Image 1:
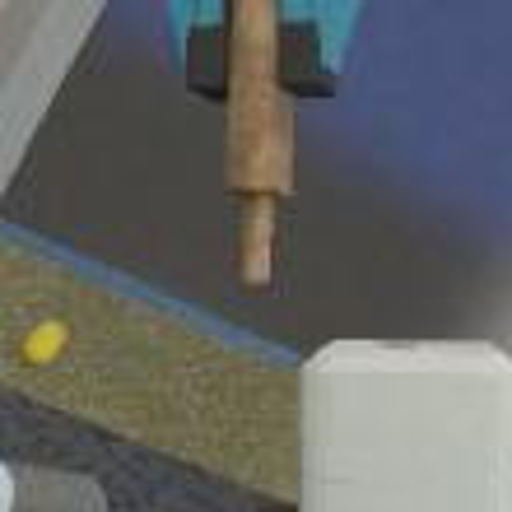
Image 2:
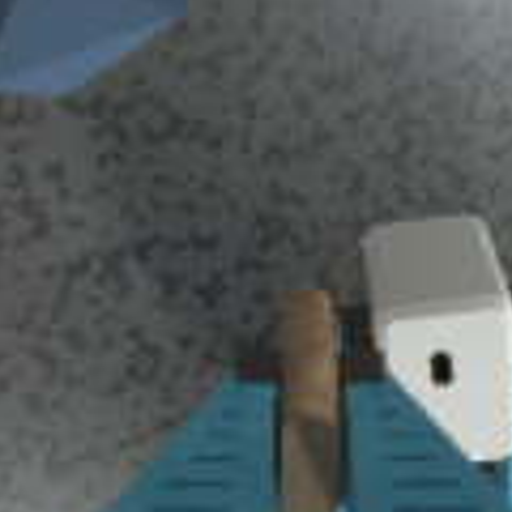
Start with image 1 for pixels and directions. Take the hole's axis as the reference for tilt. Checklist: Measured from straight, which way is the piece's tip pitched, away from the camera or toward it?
The tip is pitched 3° toward the camera.
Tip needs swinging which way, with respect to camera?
Away from the camera.
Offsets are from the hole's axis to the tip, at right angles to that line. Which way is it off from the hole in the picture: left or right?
Left
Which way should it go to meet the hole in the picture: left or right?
Right
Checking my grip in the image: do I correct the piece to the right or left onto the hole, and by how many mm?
Right, 17.6 mm
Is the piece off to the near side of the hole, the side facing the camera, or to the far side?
far
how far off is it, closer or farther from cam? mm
farther, 19.9 mm
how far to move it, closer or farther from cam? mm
closer, 19.9 mm
